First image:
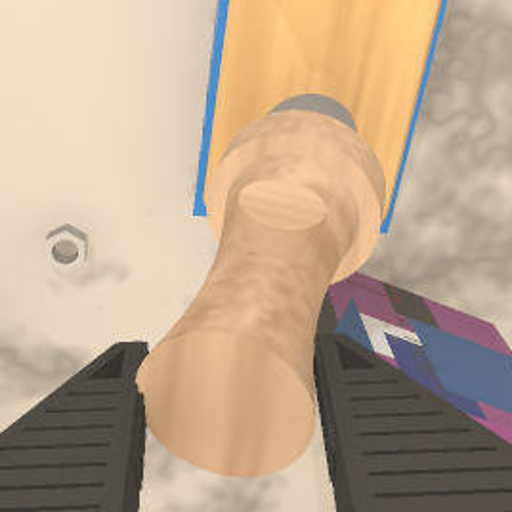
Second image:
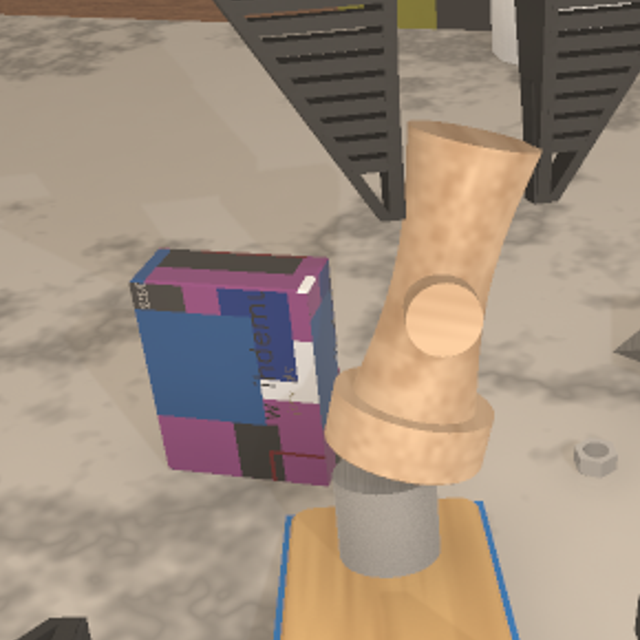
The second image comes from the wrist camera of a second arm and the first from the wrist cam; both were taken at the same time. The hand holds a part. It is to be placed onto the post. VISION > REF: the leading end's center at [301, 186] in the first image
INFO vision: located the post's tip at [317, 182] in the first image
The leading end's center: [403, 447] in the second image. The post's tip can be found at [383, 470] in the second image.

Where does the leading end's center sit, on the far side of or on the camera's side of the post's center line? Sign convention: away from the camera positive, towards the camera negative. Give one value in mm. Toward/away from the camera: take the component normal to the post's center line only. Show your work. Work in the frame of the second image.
The second image: leading end at [403, 447], post at [383, 470]
The first image: leading end at [301, 186], post at [317, 182]
Let g be the gap along the axis, d the offset away from the second image's camera, and s the offset to the right in the second image
s ≈ 4.5 mm
In the second image it looks 4.7 mm out along the axis: 0.9 g + 0.44 d = 4.7
In the first image it looks 0.0 mm out along the axis: 0.53 g + 0.79 d - 0.31 s = 0.0
Solving: g = 6.5 mm, d = -2.6 mm
So: -2.6

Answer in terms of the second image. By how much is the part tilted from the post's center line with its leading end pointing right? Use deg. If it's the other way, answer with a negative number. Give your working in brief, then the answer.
Leading end at [403, 447]
50 mm back along its center line: [455, 220]
If it were straight, that would be at [387, 216]
The difference has a component of 67.2 px right
At about 5.09 px/mm, that's 67.2 / 5.09 = 13.2 mm
Its rear end leans asin(13.2 / 50) = 15° that way, so its leading end points left
So: -15
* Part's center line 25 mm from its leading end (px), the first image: [278, 251]
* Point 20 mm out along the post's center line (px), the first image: [328, 236]
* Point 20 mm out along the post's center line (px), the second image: [377, 385]
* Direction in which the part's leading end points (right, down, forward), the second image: [-0.19, 0.91, 0.37]
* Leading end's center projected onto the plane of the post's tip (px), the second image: [404, 474]
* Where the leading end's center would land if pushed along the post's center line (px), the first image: [298, 170]

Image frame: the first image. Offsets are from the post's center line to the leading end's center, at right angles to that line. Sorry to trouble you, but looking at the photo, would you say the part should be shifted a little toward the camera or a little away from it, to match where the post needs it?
away

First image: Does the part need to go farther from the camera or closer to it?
Farther from the camera, by 3.9 mm.
